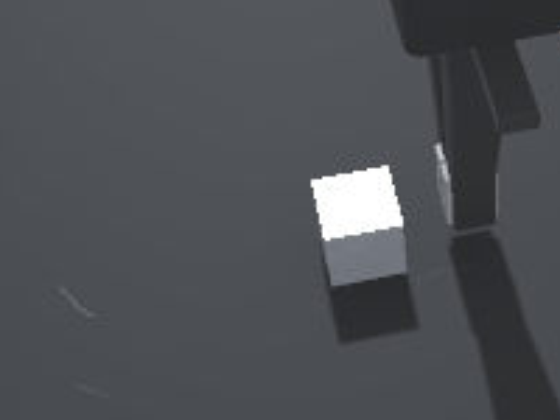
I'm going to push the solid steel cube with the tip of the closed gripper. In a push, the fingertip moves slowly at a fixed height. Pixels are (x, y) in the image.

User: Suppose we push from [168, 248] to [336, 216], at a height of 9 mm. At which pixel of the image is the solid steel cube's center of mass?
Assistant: [359, 226]

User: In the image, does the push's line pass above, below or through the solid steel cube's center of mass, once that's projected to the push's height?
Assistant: Above it

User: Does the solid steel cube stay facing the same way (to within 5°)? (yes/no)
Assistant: no
